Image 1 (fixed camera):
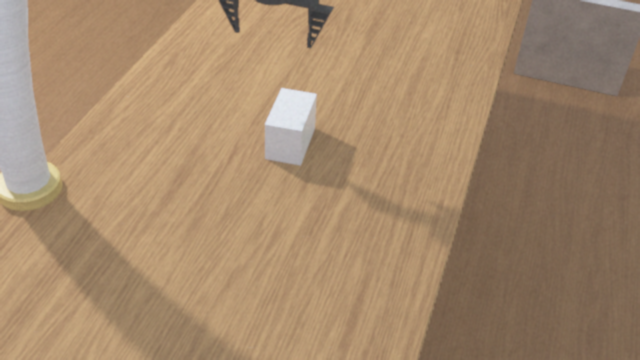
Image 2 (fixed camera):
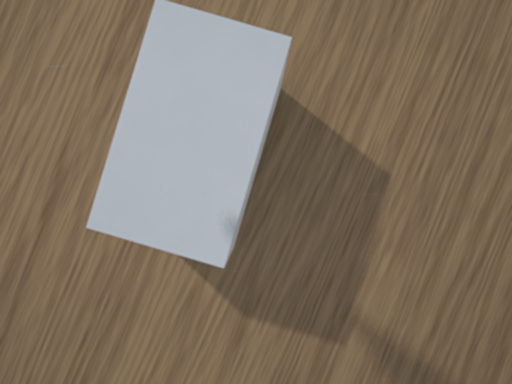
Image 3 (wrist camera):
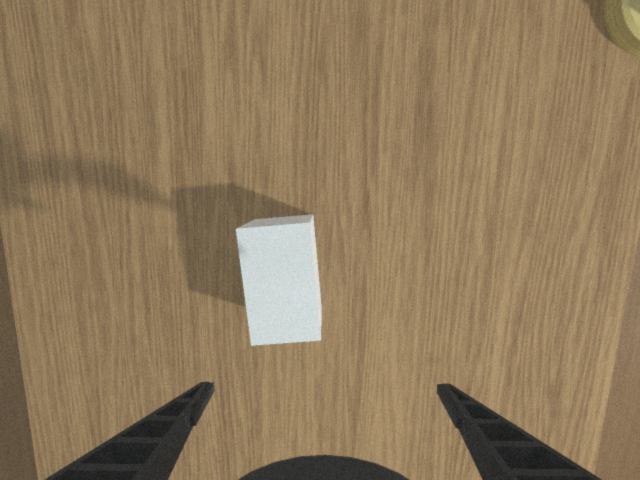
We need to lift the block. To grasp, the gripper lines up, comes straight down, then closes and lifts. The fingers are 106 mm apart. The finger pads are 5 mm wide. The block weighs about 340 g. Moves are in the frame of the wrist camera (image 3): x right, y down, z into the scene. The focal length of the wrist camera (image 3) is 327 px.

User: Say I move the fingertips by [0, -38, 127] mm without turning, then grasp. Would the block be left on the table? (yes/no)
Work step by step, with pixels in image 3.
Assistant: Open fingertips: [261, 277] and [384, 277]
Their height above the table: 41 mm
Way in: a finger hits the block at [252, 289].
Answer: yes

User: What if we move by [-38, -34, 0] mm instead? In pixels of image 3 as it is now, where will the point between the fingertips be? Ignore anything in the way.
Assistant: [246, 315]

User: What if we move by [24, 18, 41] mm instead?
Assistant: [363, 387]
